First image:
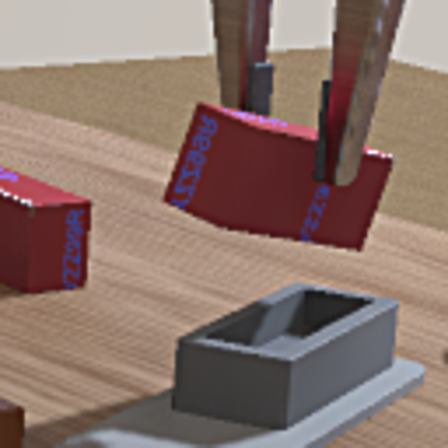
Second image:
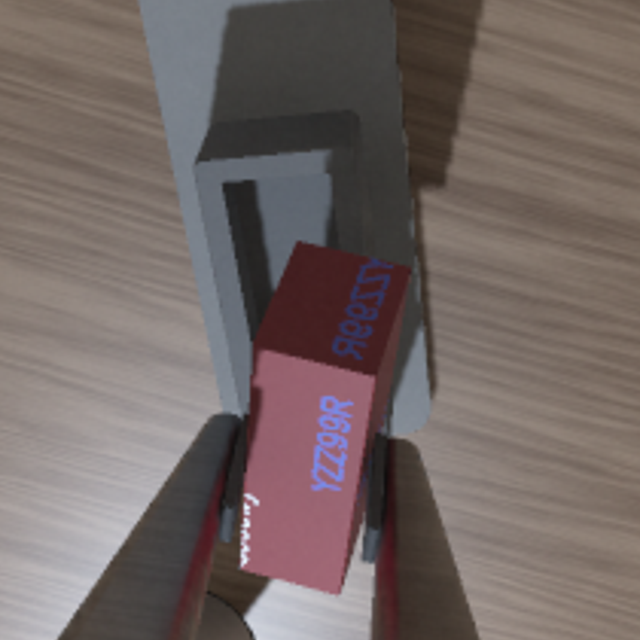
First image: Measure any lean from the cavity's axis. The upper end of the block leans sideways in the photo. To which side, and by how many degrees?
Right, 15°
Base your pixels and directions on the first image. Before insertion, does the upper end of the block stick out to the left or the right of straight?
right
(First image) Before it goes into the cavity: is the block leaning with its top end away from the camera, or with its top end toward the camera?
away
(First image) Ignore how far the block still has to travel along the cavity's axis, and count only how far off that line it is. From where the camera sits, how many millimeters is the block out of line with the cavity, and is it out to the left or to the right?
7.4 mm, to the left
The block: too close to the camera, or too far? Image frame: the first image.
Too far
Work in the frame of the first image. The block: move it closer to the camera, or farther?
Closer
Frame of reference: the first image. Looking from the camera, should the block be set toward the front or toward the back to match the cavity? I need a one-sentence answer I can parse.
It should be set toward the front.
